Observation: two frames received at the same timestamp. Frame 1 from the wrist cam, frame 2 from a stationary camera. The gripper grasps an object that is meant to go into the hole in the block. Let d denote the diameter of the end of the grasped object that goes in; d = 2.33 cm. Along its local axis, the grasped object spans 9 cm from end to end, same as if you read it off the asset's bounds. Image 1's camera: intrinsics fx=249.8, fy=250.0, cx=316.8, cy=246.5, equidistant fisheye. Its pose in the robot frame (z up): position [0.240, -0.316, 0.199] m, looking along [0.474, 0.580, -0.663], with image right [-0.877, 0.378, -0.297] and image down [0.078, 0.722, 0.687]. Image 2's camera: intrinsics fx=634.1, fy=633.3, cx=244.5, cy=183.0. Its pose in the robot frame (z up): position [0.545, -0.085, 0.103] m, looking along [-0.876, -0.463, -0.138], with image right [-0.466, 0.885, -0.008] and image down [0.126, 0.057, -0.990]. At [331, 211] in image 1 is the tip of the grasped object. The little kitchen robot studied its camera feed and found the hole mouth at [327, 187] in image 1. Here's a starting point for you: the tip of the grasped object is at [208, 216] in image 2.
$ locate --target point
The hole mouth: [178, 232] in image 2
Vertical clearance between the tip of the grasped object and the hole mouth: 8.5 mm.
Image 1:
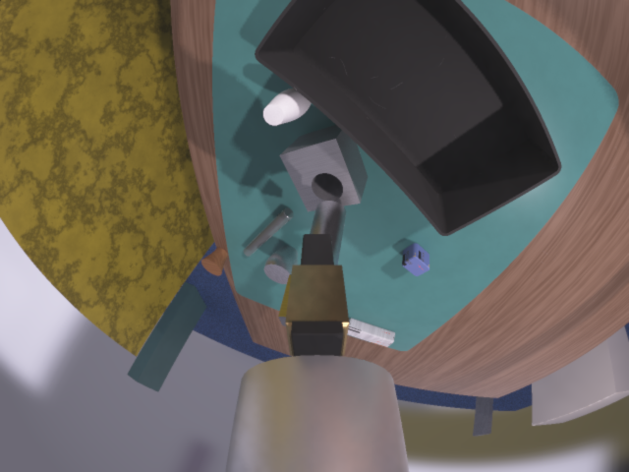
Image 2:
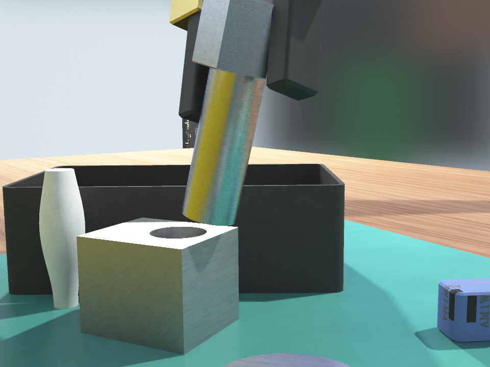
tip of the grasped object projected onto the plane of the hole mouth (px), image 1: [333, 204]
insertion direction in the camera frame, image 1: [0.30, -0.69, 0.66]
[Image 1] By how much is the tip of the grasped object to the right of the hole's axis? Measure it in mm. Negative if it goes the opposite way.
10
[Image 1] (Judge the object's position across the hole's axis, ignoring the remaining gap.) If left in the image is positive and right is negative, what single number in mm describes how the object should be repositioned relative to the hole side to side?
+10 mm
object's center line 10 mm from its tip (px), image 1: [329, 221]
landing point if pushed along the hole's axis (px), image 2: [209, 235]
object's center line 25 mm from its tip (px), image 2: [220, 159]
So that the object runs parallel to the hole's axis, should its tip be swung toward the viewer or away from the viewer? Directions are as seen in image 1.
away
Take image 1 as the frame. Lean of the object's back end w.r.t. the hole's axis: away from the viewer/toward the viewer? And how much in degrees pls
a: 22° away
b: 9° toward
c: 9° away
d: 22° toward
c
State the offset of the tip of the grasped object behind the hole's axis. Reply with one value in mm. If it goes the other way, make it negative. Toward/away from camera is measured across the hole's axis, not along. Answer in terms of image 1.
12
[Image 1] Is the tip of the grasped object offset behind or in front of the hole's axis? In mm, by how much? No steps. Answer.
12 mm behind
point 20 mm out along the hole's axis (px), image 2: [177, 187]
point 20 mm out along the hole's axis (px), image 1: [319, 202]
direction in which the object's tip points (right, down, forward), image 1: [0.19, -0.83, 0.52]
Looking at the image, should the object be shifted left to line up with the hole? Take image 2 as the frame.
Yes
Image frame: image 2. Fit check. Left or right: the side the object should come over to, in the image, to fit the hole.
Left
